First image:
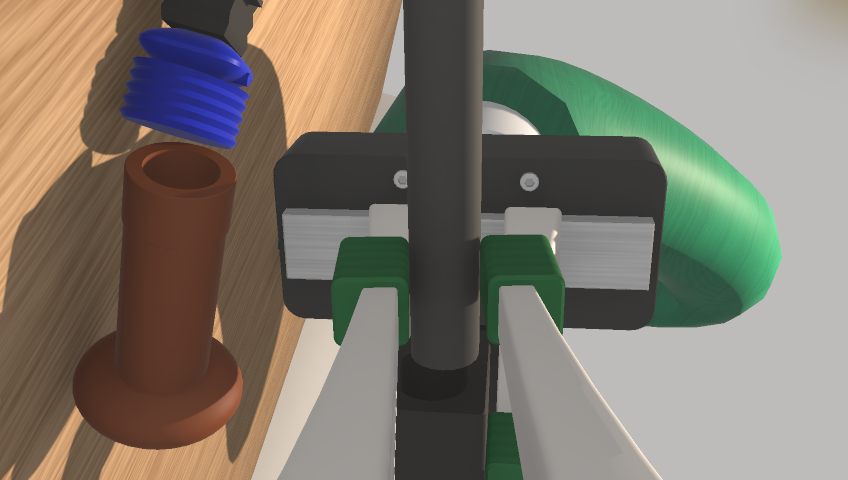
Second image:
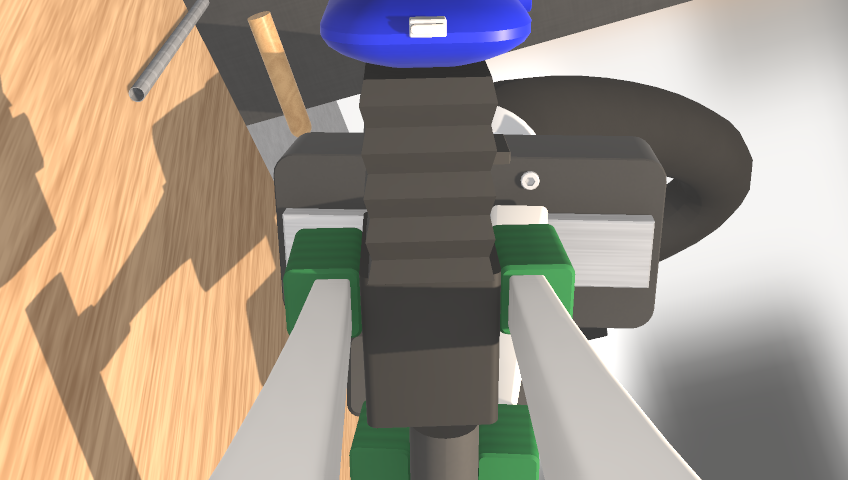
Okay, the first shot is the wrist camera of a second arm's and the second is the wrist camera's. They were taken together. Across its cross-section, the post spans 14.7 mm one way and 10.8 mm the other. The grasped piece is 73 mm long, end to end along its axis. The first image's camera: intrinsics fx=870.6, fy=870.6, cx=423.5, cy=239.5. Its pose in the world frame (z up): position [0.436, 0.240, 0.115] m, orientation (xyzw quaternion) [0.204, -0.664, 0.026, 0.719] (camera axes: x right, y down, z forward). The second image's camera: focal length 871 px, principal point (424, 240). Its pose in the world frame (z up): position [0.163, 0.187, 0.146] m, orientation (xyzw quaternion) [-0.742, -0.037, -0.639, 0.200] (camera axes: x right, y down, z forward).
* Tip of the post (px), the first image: (445, 345)
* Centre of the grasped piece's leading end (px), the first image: (433, 373)
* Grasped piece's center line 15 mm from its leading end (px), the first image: (433, 445)
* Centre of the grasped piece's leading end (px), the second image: (429, 382)
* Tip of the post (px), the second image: (443, 410)
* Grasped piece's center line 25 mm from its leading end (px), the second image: (427, 230)
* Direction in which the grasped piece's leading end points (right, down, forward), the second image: [0.02, 0.91, 0.42]
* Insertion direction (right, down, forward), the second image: [0.01, 0.92, 0.40]
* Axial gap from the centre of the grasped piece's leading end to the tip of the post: 6.6 mm
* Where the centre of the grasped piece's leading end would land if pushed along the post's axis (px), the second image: (430, 418)
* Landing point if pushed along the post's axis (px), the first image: (433, 338)
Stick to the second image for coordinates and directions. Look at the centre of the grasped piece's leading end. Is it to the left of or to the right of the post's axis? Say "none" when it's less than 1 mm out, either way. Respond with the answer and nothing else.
Left
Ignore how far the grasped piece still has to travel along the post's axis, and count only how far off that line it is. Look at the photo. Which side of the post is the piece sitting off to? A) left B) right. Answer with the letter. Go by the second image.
A
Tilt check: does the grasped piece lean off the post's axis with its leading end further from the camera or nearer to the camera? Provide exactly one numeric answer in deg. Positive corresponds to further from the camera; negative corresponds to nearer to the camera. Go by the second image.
1
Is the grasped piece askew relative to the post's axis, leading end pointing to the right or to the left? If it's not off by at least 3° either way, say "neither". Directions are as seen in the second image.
neither
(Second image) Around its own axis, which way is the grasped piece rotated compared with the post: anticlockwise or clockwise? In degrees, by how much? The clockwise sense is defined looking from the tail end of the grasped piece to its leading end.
0°
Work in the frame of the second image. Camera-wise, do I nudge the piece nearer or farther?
farther
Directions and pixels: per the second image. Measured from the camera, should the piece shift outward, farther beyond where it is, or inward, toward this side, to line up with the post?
Outward
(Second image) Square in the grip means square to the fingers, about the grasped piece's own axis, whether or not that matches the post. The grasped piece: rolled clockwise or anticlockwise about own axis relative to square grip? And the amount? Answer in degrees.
0°
